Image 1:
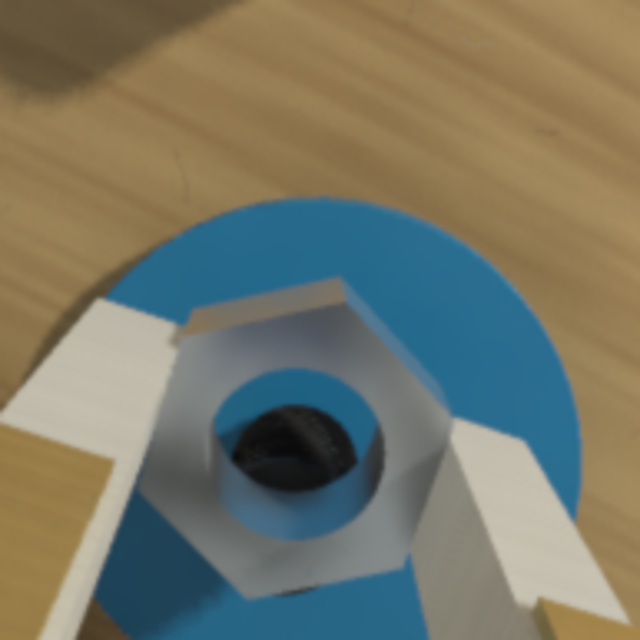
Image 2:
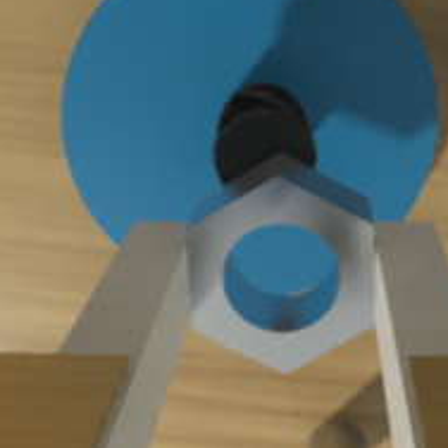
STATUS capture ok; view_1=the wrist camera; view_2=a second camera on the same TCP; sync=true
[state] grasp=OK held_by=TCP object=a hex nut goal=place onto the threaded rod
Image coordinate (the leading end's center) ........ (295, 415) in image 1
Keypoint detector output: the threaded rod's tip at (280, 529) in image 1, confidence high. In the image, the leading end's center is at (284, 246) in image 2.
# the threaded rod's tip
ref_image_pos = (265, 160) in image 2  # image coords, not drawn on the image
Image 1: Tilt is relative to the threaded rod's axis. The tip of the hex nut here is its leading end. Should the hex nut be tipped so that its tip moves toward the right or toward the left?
Its tip should move toward the right.
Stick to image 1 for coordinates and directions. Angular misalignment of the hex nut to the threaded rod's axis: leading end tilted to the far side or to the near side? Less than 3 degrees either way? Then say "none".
none
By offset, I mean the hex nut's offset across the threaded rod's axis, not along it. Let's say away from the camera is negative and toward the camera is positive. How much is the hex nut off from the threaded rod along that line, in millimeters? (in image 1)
+16 mm
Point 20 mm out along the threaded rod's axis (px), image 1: (267, 586)
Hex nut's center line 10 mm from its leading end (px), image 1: (295, 438)
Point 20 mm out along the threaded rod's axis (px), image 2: (266, 189)
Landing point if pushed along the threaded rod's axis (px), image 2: (283, 240)
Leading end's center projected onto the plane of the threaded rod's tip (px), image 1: (296, 409)
